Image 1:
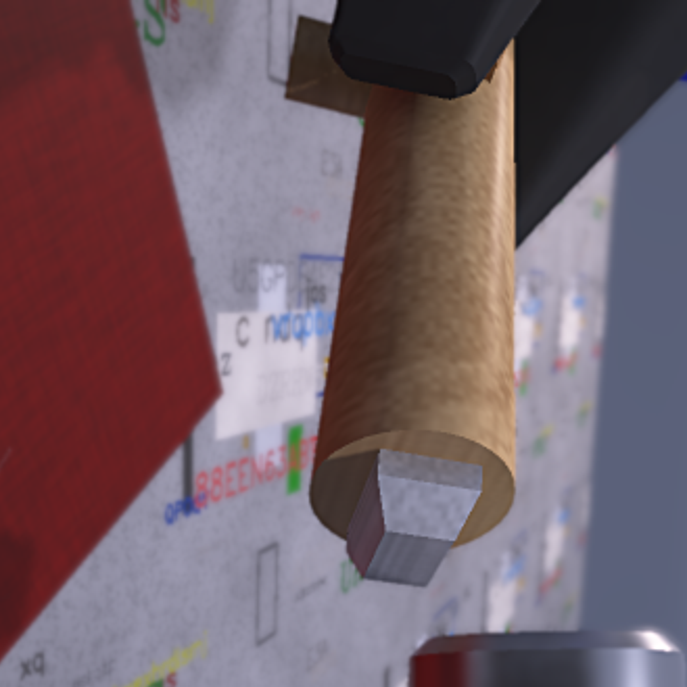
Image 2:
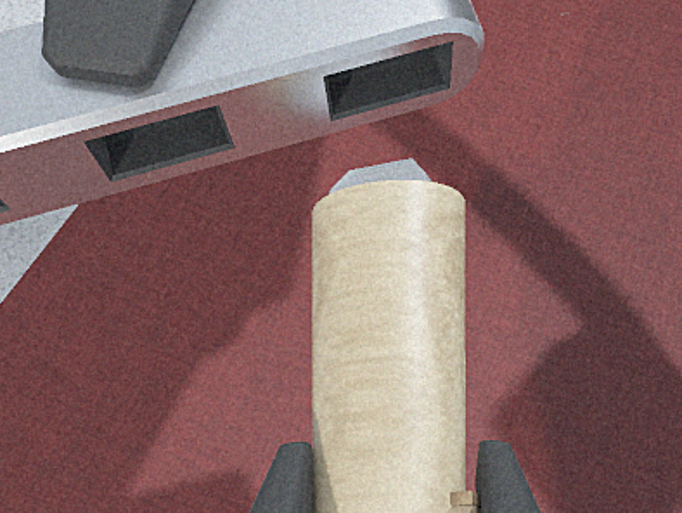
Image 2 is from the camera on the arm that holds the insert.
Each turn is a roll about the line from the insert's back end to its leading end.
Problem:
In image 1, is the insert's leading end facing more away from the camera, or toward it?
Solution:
toward

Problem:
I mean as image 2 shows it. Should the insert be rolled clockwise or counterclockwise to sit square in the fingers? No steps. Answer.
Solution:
clockwise
